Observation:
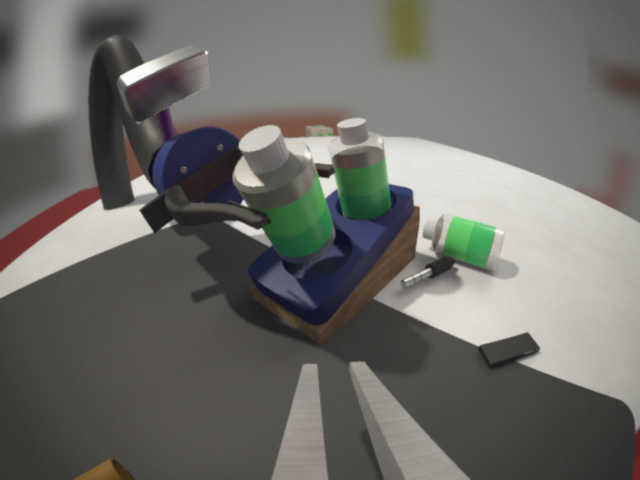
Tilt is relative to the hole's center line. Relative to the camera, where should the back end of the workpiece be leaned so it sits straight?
Away from the camera

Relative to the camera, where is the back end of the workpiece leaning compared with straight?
Toward the camera

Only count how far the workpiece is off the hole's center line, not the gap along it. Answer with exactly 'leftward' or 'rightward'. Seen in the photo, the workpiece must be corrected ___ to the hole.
rightward
